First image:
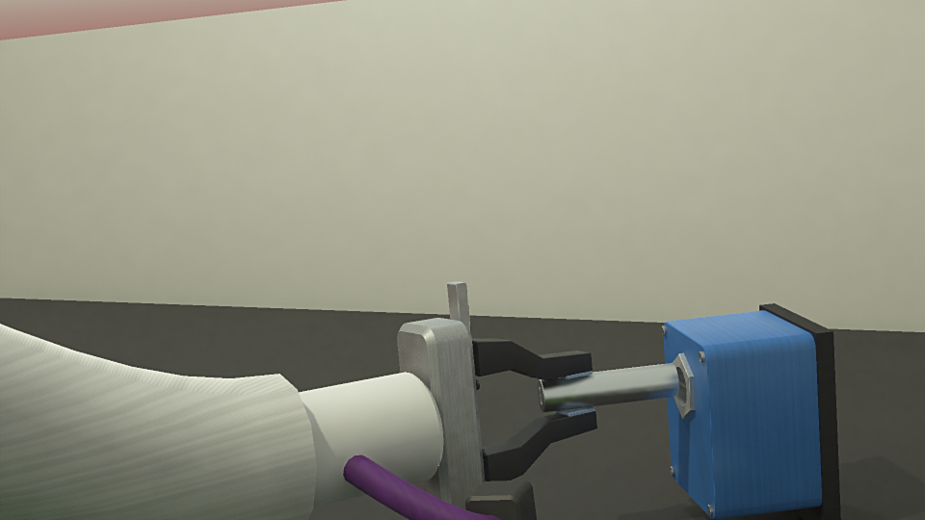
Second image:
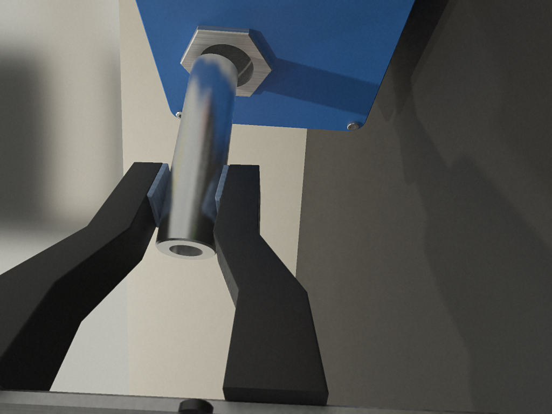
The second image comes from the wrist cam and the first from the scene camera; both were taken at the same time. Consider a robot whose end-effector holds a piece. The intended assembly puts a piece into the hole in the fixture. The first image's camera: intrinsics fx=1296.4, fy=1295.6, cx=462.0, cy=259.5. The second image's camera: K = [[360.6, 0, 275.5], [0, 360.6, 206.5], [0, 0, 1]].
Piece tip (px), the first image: (673, 379)
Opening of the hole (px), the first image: (680, 386)
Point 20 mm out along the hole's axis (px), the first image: (643, 390)
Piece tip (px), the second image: (214, 72)
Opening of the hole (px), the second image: (226, 67)
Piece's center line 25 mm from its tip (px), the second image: (206, 125)
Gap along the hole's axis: 3.3 mm
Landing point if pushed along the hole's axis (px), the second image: (215, 66)
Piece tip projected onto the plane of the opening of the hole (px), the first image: (680, 379)
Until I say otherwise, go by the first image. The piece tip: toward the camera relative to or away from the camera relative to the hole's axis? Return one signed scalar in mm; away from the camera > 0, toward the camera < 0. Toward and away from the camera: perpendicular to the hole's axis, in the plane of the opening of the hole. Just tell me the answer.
-1.1
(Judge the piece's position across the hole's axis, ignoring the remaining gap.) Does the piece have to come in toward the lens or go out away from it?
out
